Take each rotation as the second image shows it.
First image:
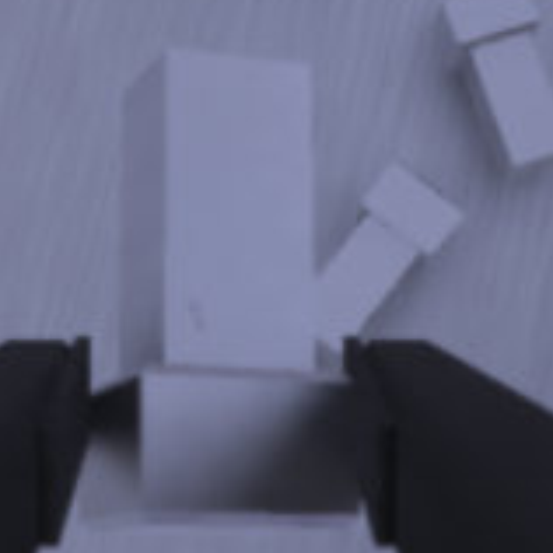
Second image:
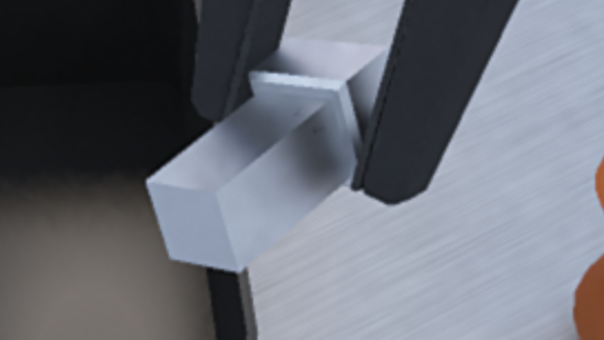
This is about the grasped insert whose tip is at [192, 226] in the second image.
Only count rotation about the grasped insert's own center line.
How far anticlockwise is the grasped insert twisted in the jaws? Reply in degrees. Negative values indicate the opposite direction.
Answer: 20

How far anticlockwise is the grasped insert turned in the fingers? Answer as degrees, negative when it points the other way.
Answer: 20

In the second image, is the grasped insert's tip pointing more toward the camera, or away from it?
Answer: Toward
